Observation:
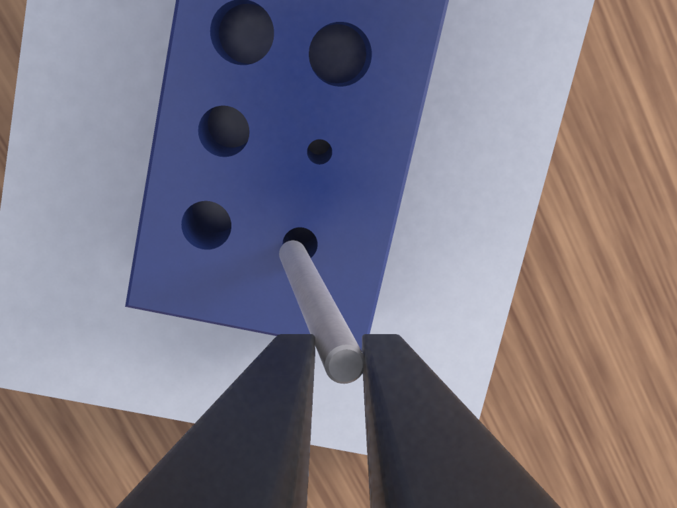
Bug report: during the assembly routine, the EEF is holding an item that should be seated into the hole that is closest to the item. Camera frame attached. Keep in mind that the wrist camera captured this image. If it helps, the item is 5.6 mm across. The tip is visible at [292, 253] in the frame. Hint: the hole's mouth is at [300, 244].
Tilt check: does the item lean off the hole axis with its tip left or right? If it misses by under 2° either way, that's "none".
left
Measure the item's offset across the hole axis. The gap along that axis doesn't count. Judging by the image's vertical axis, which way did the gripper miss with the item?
Down
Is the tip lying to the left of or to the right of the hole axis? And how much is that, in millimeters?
left, 1.6 mm
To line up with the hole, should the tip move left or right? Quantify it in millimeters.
right, 1.6 mm
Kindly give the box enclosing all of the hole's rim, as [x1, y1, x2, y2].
[282, 227, 317, 261]
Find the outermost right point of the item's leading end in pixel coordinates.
[303, 252]
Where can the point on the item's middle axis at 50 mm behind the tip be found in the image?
[329, 330]
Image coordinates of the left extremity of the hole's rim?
[282, 244]
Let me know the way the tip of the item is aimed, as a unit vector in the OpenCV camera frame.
[-0.16, -0.23, 0.96]
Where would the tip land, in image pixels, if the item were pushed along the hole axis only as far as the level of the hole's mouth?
[292, 252]
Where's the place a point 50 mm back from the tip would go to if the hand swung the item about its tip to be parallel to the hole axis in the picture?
[286, 331]
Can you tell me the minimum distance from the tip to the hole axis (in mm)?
2.4 mm
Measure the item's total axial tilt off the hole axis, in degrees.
7°
